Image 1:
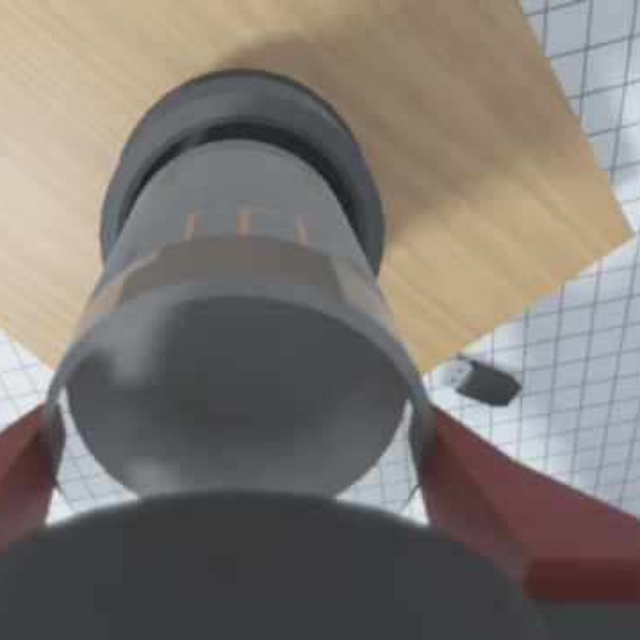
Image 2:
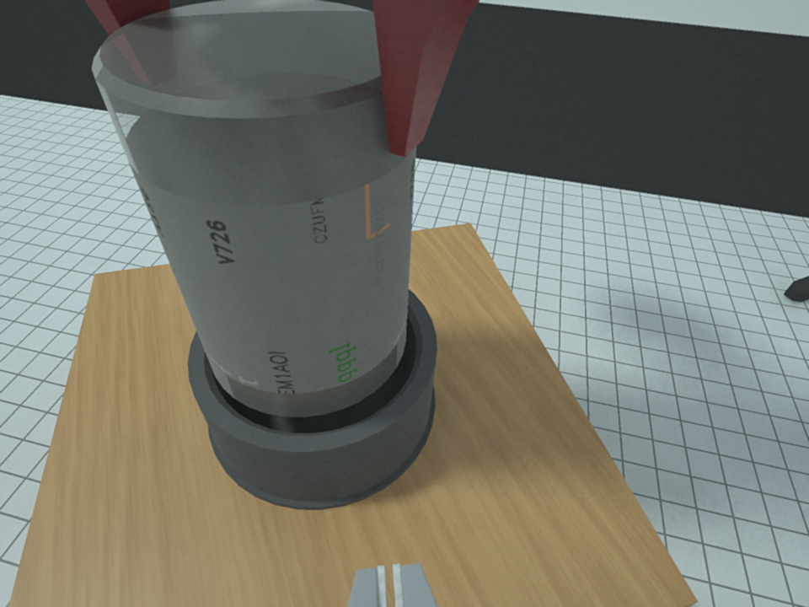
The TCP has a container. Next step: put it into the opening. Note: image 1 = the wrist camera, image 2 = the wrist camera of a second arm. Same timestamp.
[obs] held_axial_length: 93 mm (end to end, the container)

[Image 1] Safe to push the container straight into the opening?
Yes. It's lined up and straight, so guide it straight in.
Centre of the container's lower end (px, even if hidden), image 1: (237, 259)
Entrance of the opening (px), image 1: (241, 254)
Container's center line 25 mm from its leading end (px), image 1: (237, 295)
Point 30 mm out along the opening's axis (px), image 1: (242, 297)
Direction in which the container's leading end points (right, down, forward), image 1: [0.00, -0.60, 0.80]
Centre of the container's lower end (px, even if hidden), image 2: (310, 337)
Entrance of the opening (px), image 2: (315, 339)
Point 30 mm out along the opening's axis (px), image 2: (306, 274)
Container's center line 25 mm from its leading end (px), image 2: (301, 282)
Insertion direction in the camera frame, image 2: [-0.03, 0.70, 0.71]
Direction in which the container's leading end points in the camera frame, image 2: [-0.03, 0.70, 0.71]
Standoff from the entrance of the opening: 1.6 mm
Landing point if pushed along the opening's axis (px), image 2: (310, 340)
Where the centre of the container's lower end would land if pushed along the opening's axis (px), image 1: (237, 257)
